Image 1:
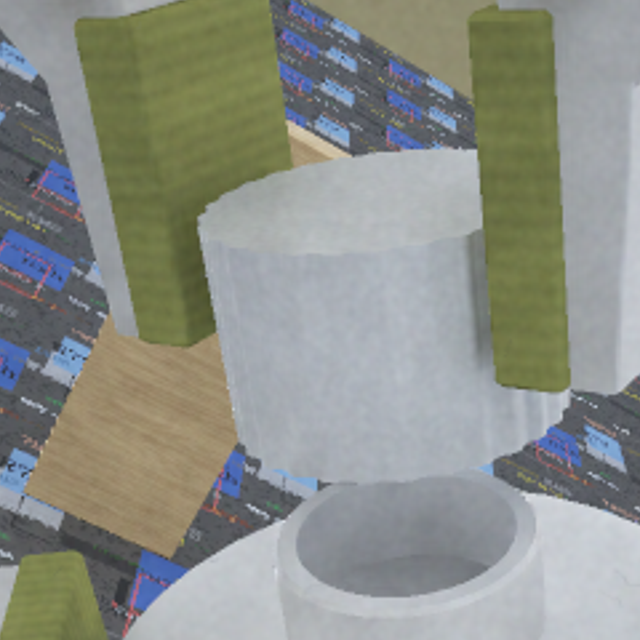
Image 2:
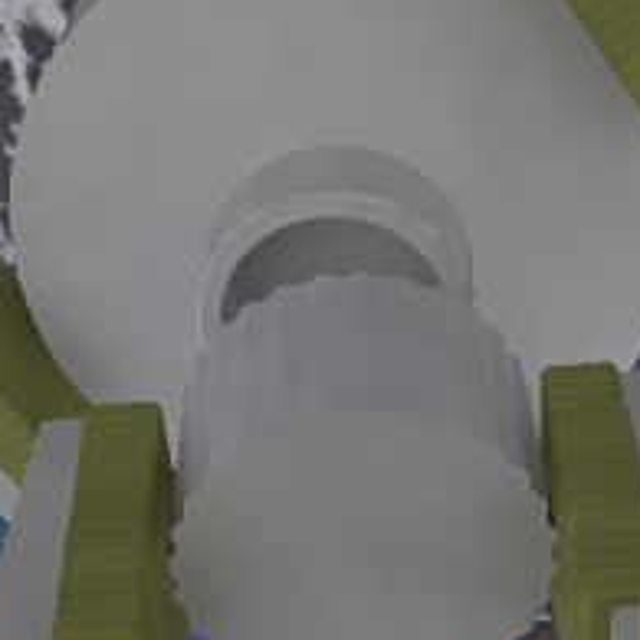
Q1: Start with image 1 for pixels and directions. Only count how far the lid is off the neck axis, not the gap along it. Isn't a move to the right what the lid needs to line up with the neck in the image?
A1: No

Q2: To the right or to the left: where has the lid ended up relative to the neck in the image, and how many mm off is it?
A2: To the right, 1.1 mm

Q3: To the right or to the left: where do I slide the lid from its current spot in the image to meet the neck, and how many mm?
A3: To the left, 1.1 mm

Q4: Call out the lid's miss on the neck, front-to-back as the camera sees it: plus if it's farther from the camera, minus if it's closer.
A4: +5.2 mm

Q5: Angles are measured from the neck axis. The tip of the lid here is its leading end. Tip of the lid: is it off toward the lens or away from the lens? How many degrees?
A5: Toward the lens, 5°
